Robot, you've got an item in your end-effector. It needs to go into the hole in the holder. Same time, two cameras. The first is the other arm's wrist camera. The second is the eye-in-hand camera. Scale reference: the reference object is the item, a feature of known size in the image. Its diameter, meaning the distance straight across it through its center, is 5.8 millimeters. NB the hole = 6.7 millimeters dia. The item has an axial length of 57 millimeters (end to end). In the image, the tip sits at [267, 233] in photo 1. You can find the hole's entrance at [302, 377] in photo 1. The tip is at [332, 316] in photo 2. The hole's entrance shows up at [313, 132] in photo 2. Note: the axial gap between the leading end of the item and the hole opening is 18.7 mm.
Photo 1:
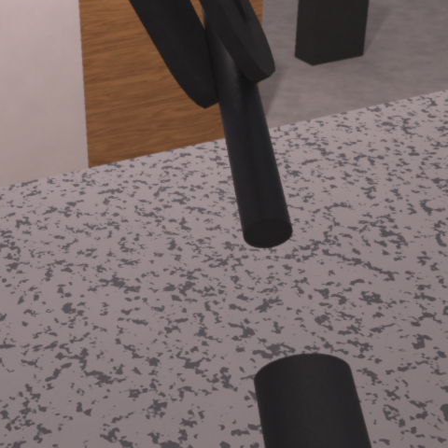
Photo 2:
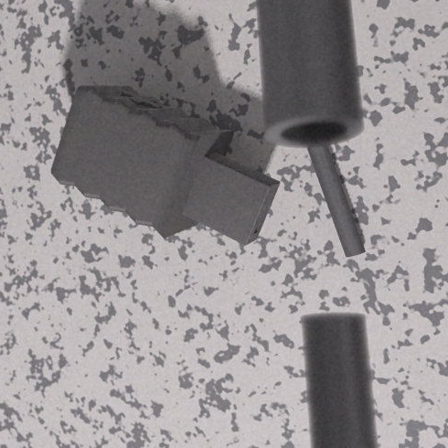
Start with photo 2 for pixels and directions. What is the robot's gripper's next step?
It's lined up and straight, so slide it straight in.
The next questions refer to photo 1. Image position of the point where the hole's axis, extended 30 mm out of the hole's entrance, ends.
[255, 163]
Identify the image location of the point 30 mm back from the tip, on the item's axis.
[232, 70]
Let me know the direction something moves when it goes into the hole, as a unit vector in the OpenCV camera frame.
[0.00, 0.73, -0.68]
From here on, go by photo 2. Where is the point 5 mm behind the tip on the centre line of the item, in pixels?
[337, 370]
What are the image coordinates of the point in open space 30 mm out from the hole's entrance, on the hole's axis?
[339, 441]
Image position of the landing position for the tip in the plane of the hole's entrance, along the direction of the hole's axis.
[317, 131]
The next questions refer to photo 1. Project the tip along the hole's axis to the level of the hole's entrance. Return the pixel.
[298, 377]
